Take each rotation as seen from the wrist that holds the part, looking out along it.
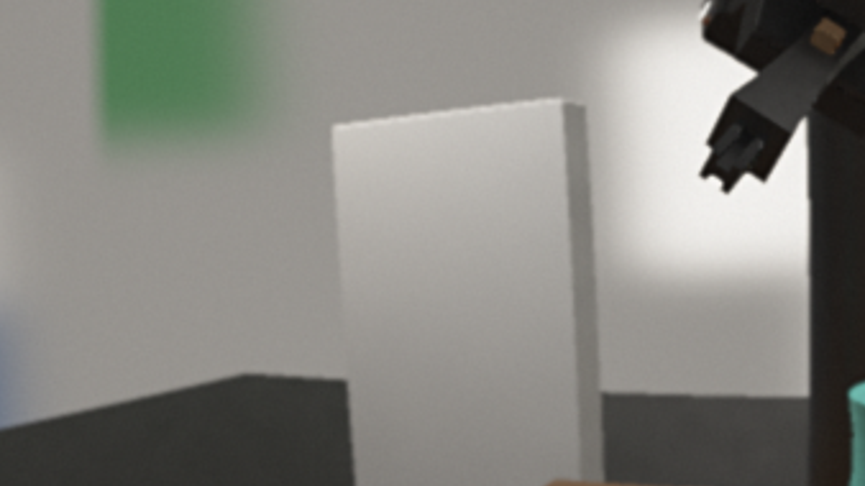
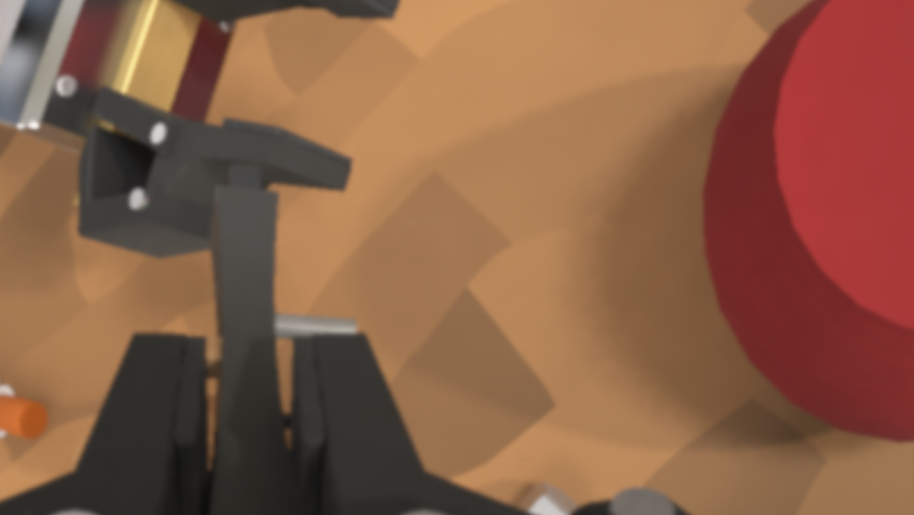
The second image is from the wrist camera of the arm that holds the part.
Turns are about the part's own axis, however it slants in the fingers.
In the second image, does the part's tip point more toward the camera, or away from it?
Away

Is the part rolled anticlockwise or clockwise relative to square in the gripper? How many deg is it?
Clockwise, 8.1°

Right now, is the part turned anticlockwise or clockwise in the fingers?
Clockwise
